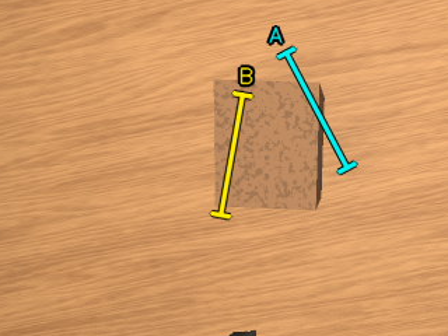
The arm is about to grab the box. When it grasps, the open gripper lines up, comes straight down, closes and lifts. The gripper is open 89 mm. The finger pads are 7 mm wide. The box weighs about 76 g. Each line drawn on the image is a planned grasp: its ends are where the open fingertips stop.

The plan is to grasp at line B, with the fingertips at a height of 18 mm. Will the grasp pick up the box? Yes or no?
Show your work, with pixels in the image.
Open fingertips: [220, 215] and [242, 95]
Way in: a finger hits the box at [217, 81].
Answer: No
